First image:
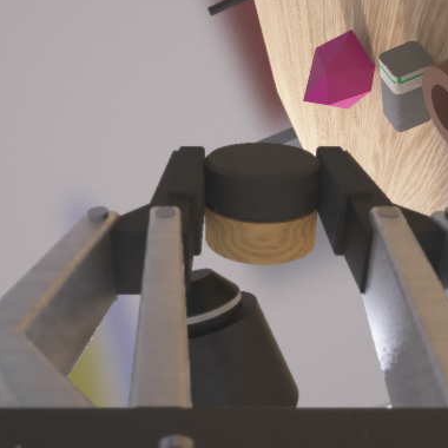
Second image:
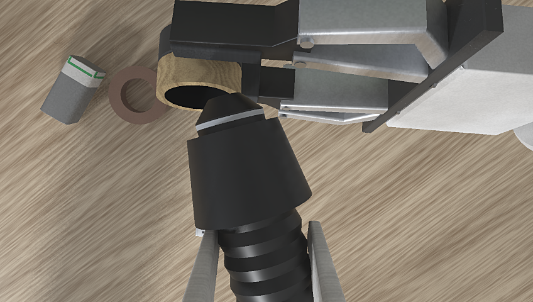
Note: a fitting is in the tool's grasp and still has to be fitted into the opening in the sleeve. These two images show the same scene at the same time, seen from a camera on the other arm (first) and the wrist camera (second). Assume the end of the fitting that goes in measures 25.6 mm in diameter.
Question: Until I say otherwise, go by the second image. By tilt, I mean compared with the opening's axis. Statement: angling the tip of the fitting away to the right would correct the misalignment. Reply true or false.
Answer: true
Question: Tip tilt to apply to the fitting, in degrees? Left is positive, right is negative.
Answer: -17°
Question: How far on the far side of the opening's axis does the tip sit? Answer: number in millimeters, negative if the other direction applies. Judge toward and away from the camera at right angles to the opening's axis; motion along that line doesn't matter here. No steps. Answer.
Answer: -23
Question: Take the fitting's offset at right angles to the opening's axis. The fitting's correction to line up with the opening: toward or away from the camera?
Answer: Away
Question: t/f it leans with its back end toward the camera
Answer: false
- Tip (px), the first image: [192, 275]
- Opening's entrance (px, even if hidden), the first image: [259, 236]
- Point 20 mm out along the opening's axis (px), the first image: [258, 289]
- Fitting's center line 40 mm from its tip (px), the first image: [225, 398]
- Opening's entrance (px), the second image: [199, 98]
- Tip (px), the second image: [224, 96]
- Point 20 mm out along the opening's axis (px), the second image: [197, 143]
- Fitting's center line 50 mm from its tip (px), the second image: [258, 225]
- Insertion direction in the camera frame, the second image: [0.00, -0.98, 0.21]
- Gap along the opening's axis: 7 mm
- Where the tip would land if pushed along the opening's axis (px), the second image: [224, 78]
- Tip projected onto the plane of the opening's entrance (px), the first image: [192, 255]
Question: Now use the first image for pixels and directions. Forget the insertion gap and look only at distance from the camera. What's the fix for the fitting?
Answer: Move it away from the camera.
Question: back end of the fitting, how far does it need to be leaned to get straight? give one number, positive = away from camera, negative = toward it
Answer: +16°
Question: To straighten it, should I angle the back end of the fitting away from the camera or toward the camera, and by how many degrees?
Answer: Away from the camera, 16 degrees
